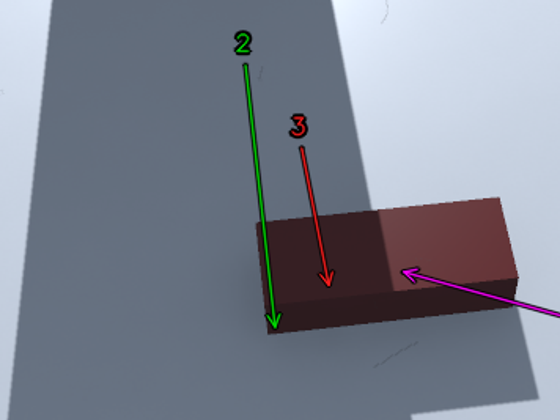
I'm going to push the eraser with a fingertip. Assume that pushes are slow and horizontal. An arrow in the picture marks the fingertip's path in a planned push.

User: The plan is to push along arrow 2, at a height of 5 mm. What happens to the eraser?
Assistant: It slides, and turns counterclockwise by about 40° (seen from above).
